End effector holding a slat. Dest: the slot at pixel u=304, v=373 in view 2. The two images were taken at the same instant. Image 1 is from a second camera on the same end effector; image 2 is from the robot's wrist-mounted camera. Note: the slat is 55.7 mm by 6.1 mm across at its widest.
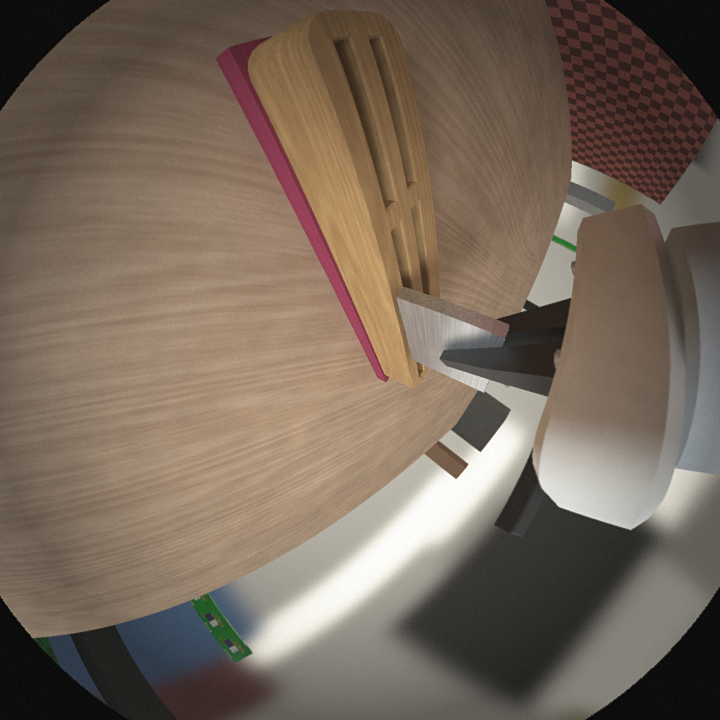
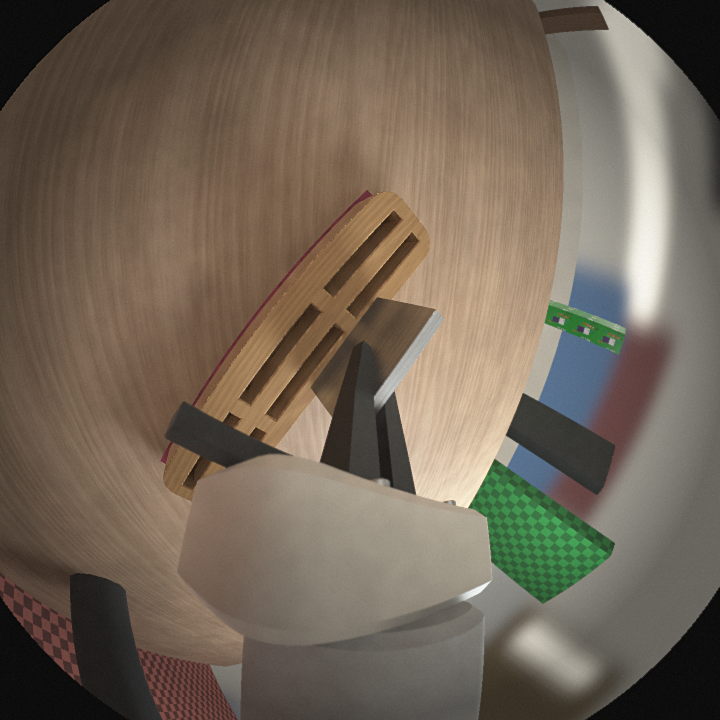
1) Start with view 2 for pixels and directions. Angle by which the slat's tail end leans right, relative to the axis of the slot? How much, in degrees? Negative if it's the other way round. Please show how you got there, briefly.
Leading end at (347, 344)
30 mm back along its center line: (377, 363)
If it were straight, that would be at (377, 363)
The difference has a component of 0.0 px right
At about 2.21 px/mm, that's 0.0 / 2.21 = 0.0 mm
Its tail end leans asin(0.0 / 30) = 0° that way
Final answer: 0
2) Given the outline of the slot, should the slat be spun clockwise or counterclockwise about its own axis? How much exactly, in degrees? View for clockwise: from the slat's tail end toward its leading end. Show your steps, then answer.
Across its leading end, its midline runs from (314, 390) to (380, 300)
Matched to the slot, that would run from (313, 389) to (382, 302)
So it's rolled about 2° counterclockwise
Final answer: 2° clockwise
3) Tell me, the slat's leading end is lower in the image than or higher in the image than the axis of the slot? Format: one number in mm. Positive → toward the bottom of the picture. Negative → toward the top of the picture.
-12.3
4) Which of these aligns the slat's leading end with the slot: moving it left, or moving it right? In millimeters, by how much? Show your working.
Leading end at (347, 344), slot at (304, 373)
Gap along the axis ≈ 1.7 mm
Pushed straight in, it lands at (346, 344)
Its miss has a component of 43.8 px right
Scale that way ≈ 1.94 px/mm
Offset = 43.8 / 1.94 = 22.6 mm
Final answer: 22.6 mm left
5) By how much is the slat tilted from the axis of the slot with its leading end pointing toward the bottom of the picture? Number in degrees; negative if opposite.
0
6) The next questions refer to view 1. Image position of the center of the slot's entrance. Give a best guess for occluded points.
(407, 281)
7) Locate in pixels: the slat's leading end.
(408, 329)
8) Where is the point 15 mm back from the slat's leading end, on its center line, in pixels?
(436, 340)
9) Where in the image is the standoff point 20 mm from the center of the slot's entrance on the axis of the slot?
(451, 295)
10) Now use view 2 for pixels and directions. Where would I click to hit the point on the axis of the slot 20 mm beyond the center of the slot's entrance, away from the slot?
(316, 390)
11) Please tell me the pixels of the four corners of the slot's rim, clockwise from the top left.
(335, 324), (344, 332), (276, 420), (265, 414)
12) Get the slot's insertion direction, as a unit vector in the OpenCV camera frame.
[-0.42, -0.27, 0.86]
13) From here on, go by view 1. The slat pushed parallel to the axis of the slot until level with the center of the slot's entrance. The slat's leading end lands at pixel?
(405, 328)
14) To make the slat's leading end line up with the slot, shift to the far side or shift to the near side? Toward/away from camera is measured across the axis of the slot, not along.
Near side
